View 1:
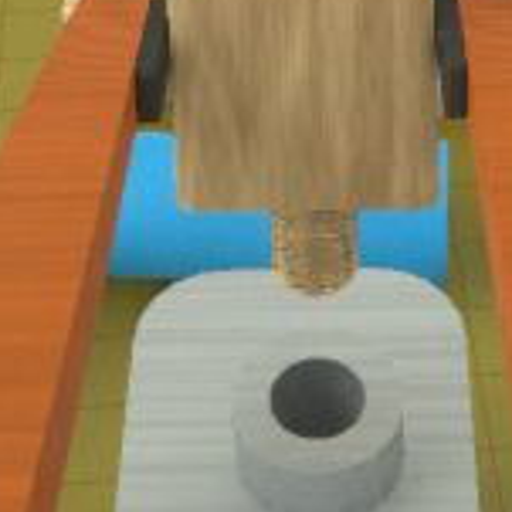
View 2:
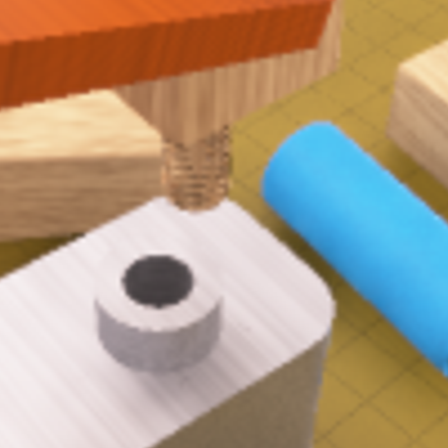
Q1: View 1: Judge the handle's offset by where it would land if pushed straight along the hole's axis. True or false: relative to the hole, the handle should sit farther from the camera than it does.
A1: False
